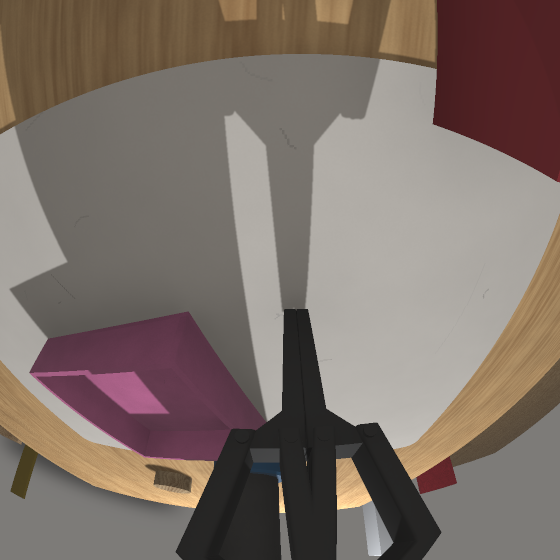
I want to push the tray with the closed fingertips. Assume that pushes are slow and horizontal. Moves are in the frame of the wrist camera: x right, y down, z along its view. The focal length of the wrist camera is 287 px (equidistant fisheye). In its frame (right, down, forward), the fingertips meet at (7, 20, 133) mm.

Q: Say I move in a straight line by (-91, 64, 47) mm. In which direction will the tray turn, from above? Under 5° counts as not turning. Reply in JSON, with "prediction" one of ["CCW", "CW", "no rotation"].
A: {"prediction": "no rotation"}
